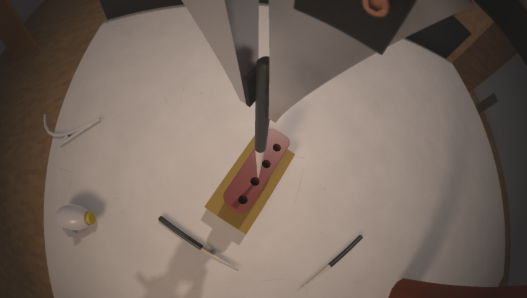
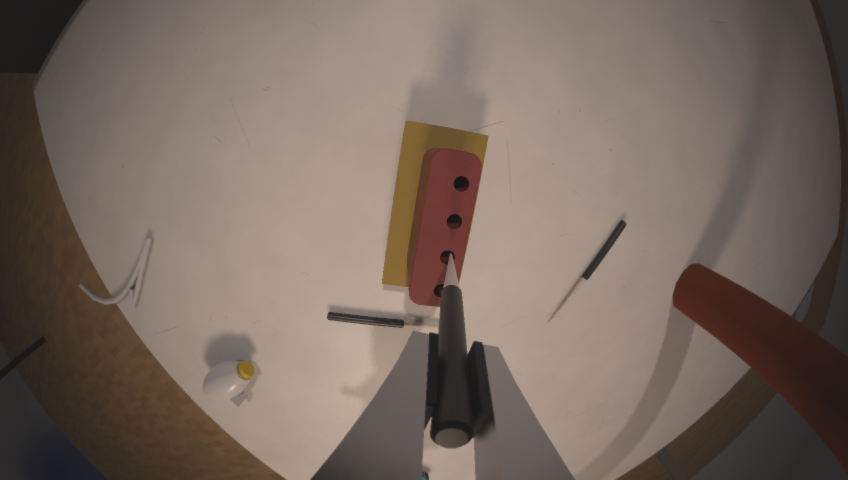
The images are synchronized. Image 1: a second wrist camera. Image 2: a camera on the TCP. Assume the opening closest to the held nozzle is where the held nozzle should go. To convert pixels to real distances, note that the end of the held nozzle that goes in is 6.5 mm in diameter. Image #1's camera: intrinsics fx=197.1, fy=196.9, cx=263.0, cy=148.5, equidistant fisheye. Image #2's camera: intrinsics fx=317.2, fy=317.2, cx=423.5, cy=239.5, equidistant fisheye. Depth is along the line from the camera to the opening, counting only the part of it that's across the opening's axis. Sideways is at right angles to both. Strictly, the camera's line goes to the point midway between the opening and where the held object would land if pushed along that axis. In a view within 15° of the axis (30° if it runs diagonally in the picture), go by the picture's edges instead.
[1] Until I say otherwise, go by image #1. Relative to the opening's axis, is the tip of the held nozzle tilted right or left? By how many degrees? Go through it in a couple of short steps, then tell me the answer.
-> Tip at [258, 176]
50 mm back along its center line: [260, 151]
If it were straight, that would be at [268, 160]
The difference has a component of 8.3 px left
At about 1.52 px/mm, that's 8.3 / 1.52 = 5.5 mm
Its tail end leans asin(5.5 / 50) = 6° that way, so its tip points right
=> right, 6°
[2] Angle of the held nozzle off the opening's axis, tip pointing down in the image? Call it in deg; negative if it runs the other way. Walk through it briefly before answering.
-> Tip at [258, 176]
50 mm back along its center line: [260, 151]
If it were straight, that would be at [268, 160]
The difference has a component of 9.2 px up in the image
At about 1.46 px/mm, that's 9.2 / 1.46 = 6.3 mm
Its tail end leans asin(6.3 / 50) = 7° that way, so its tip points down in the image
=> 7
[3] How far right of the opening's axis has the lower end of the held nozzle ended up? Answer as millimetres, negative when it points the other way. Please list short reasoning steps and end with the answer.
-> Tip at [258, 176], opening at [255, 181]
Gap along the axis ≈ 5.8 mm
Pushed straight in, it lands at [257, 178]
Its miss has a component of 2.3 px right
Scale that way ≈ 1.09 px/mm
Offset = 2.3 / 1.09 = 2.1 mm
=> 2.1
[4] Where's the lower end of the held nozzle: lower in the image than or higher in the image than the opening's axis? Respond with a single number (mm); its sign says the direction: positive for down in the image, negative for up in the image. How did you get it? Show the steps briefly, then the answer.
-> Tip at [258, 176], opening at [255, 181]
Gap along the axis ≈ 5.8 mm
Pushed straight in, it lands at [257, 178]
Its miss has a component of 3.2 px up in the image
Scale that way ≈ 1.07 px/mm
Offset = 3.2 / 1.07 = 3.0 mm
=> -3.0
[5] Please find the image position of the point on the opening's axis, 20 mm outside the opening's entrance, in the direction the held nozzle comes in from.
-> [257, 176]
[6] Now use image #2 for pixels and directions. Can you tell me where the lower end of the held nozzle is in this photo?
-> [450, 254]
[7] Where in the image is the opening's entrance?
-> [447, 257]
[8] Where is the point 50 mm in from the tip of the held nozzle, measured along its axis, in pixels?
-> [451, 289]
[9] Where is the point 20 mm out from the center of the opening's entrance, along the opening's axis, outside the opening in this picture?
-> [453, 271]
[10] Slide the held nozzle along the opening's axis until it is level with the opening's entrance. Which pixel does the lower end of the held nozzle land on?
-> [449, 251]
